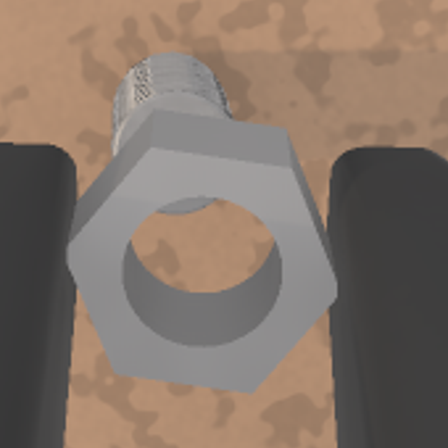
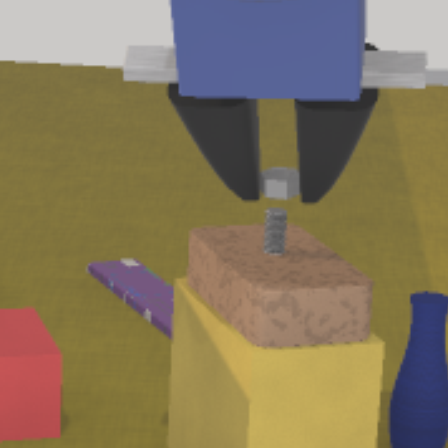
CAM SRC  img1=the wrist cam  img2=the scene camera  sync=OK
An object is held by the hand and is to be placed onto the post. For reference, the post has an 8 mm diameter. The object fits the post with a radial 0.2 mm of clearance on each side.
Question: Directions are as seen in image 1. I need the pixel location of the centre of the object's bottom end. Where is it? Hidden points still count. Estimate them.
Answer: (202, 223)
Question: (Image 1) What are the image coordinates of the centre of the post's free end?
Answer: (176, 154)
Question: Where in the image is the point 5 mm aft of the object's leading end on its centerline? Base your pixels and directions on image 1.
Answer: (202, 258)
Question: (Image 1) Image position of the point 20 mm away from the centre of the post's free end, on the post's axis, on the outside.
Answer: (189, 247)
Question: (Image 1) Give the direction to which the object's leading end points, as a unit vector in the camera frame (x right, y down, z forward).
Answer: [-0.01, -0.20, 0.98]
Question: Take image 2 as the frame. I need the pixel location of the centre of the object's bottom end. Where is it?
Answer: (280, 192)
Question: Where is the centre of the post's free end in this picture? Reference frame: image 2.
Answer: (276, 210)
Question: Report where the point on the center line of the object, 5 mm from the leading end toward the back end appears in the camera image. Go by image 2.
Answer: (280, 178)
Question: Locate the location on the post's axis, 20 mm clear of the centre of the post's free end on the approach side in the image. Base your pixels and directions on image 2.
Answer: (279, 154)
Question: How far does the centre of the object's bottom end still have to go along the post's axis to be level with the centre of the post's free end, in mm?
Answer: 7 mm
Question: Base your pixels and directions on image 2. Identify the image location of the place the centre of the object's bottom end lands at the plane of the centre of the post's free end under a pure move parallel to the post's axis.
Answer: (279, 212)
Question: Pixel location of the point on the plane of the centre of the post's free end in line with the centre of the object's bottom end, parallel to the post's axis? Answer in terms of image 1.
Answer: (196, 191)
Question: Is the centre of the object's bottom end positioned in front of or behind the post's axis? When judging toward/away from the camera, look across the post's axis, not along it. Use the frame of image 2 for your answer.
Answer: in front
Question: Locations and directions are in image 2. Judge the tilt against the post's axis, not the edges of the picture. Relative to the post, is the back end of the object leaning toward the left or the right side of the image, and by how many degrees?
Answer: Toward the left side, 3 degrees
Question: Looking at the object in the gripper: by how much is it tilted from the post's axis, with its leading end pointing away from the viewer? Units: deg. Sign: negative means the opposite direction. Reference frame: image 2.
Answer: +6
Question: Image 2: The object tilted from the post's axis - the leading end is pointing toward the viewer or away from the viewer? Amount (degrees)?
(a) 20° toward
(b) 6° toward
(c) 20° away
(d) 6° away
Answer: d
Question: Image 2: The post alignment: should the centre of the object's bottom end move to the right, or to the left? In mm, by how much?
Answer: left, 1 mm
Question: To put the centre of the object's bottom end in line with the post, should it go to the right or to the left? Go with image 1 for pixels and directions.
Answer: left
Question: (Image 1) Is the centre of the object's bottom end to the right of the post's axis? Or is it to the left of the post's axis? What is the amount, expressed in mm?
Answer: right, 1 mm
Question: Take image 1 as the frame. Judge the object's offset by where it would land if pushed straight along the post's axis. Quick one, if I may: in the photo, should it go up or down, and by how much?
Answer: Up, 2 mm
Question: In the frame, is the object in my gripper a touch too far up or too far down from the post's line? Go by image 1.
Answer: down
